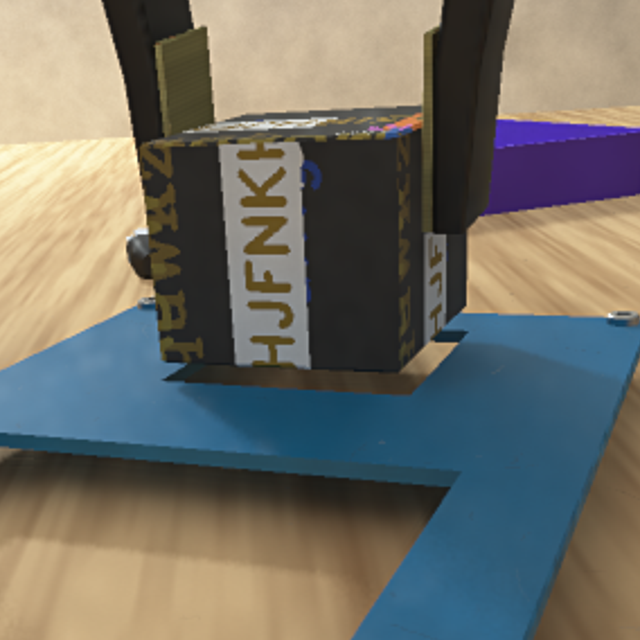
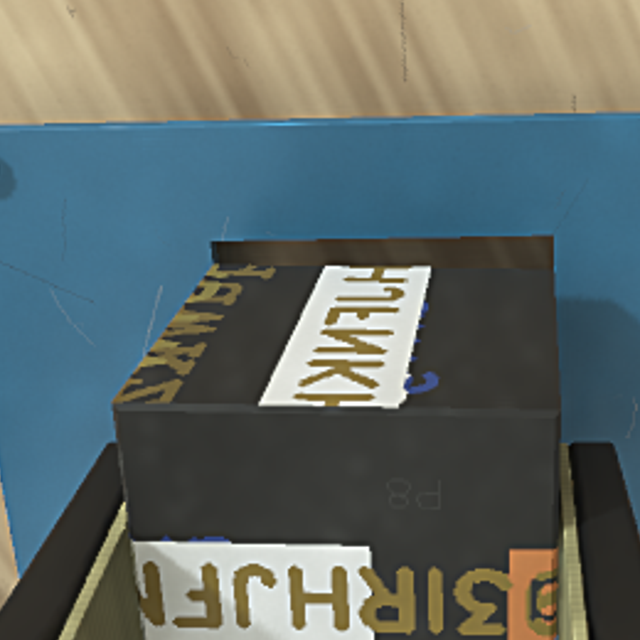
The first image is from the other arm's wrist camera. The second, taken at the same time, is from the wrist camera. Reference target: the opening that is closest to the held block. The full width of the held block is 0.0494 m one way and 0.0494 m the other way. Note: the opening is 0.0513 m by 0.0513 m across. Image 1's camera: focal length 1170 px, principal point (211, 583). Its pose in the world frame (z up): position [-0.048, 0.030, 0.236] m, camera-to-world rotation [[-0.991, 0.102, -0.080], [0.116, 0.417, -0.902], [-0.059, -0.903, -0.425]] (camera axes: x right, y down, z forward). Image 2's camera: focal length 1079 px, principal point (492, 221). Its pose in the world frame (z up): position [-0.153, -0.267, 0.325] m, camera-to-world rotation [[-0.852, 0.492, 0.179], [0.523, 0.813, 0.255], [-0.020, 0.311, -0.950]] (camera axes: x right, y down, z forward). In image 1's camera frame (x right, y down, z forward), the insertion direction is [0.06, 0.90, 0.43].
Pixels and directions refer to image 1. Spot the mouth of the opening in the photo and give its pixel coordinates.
(322, 354)

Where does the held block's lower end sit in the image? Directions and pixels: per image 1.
(320, 334)

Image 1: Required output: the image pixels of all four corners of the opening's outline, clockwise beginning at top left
(160, 381), (253, 322), (469, 330), (409, 396)

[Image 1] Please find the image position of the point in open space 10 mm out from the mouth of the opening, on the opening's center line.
(321, 307)

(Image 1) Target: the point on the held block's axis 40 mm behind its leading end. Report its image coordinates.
(311, 130)

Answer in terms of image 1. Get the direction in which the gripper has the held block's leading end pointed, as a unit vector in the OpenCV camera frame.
[0.08, 0.89, 0.44]

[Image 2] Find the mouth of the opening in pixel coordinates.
(390, 393)

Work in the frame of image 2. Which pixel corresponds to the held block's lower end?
(388, 415)

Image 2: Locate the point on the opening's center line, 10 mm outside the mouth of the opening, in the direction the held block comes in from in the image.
(383, 425)

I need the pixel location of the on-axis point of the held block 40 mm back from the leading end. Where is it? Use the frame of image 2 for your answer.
(346, 587)

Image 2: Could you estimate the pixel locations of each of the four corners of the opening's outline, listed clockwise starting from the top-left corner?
(210, 241), (554, 235), (556, 533), (243, 536)

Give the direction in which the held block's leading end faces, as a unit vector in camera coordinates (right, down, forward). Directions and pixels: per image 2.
[0.04, -0.34, 0.94]

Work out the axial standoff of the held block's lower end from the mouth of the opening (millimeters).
5 mm

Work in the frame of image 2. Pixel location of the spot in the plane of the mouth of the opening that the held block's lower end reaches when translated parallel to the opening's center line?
(392, 401)

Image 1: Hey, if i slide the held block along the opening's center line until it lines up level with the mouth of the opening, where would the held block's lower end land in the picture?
(320, 356)

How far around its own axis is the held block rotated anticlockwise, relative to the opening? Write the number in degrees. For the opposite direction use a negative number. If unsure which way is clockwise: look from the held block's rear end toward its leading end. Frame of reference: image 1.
-1

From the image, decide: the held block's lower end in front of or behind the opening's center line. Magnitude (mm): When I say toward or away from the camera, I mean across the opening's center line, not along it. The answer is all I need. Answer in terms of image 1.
in front, 1 mm

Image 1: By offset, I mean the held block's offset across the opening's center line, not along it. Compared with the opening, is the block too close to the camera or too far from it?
Too close

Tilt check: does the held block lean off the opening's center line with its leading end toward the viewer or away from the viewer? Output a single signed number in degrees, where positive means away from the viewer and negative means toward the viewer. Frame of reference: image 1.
1

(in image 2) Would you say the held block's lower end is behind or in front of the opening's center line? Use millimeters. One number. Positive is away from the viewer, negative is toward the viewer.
1

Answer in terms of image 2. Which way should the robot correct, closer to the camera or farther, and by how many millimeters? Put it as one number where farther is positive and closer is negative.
-1 mm
